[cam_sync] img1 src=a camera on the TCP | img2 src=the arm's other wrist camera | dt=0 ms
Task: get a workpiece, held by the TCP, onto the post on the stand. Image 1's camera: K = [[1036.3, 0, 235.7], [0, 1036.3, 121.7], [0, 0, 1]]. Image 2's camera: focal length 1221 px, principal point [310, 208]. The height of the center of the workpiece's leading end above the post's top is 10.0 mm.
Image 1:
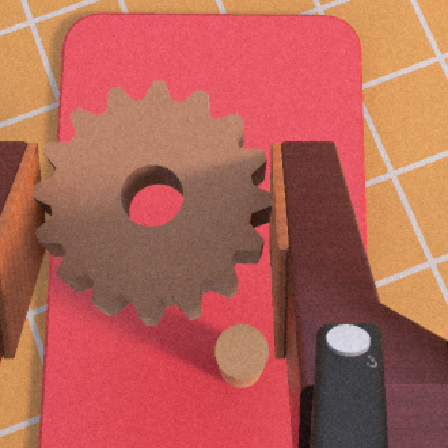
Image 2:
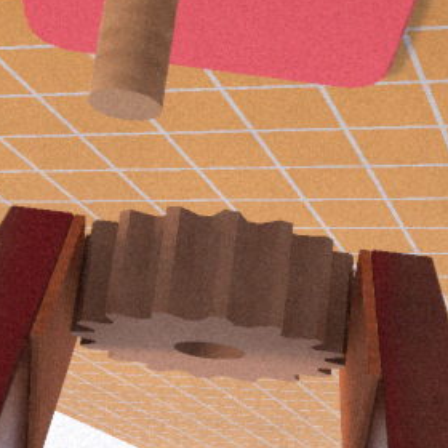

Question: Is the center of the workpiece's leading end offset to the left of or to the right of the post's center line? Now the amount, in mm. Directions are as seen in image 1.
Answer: left, 13 mm
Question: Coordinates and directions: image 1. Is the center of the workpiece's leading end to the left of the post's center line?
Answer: yes
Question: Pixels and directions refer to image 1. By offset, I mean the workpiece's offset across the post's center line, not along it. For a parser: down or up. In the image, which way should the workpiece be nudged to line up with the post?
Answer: down
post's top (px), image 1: [241, 351]
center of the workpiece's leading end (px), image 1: [158, 212]
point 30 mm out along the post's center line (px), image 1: [243, 335]
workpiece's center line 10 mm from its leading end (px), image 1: [153, 199]
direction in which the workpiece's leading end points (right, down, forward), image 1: [0.00, 0.28, 0.96]
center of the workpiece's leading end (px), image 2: [221, 254]
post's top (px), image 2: [124, 105]
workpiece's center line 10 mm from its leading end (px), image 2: [211, 329]
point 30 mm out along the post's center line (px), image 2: [83, 361]
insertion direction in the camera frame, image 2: [0.09, -0.94, 0.34]
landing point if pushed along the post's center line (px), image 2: [230, 181]
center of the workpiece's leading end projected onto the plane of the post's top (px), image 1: [162, 224]
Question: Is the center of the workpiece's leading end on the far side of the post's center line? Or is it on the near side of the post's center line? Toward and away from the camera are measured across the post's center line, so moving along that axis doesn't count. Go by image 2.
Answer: far side
